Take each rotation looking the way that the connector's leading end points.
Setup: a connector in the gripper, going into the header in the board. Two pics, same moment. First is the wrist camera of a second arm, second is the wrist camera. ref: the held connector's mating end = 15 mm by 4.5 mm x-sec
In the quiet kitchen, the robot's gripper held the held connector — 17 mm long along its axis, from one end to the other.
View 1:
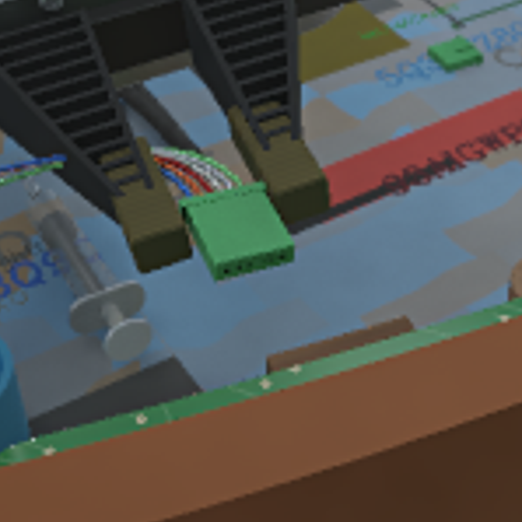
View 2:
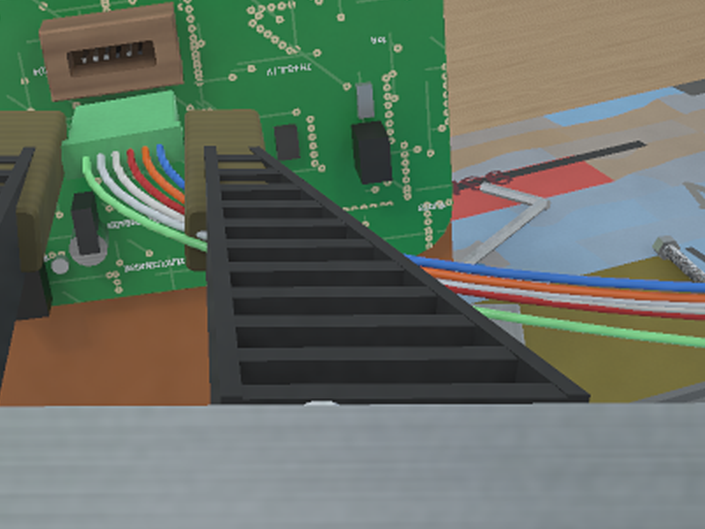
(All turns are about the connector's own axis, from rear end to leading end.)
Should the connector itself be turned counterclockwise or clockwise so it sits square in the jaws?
clockwise
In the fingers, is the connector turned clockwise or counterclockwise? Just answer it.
counterclockwise
